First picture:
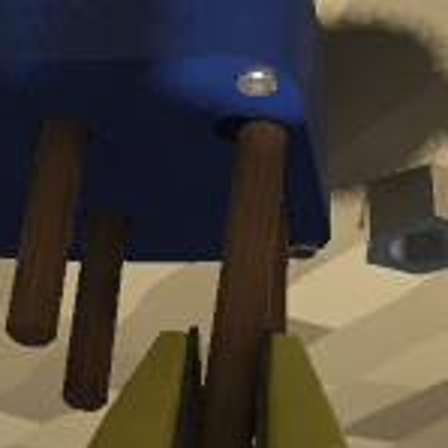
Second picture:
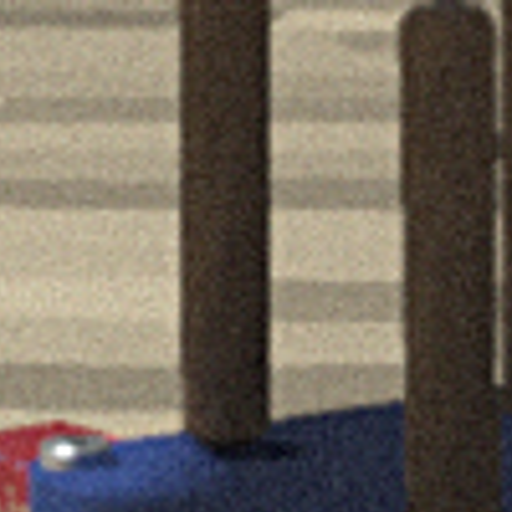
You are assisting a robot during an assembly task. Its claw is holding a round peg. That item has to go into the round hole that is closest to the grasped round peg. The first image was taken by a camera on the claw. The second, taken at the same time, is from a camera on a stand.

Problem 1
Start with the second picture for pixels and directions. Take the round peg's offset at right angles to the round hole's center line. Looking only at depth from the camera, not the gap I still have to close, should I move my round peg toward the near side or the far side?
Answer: Toward the near side.

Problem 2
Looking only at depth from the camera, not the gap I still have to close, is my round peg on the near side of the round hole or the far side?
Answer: It's on the far side.

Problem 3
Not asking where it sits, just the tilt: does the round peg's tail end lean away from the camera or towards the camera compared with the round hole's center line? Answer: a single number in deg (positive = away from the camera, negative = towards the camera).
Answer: -4

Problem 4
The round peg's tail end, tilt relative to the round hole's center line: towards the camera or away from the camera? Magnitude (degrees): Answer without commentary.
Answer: 4 degrees towards

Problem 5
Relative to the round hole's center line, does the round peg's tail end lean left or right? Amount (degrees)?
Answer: 2 degrees right

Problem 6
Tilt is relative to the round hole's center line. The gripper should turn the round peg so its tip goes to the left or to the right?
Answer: So the tip goes to the right.
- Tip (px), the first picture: [263, 128]
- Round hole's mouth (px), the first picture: [241, 130]
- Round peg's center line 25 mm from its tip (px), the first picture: [246, 274]
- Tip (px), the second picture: [226, 439]
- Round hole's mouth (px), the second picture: [257, 450]
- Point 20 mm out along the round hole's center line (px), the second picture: [249, 186]
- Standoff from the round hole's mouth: 0.3 mm
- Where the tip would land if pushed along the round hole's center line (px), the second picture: [226, 444]
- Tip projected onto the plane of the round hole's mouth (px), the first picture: [263, 126]

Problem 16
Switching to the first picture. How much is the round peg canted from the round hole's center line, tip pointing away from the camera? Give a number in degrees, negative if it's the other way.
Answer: 0

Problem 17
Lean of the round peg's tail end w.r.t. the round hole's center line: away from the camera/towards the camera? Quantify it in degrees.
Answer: 0 degrees
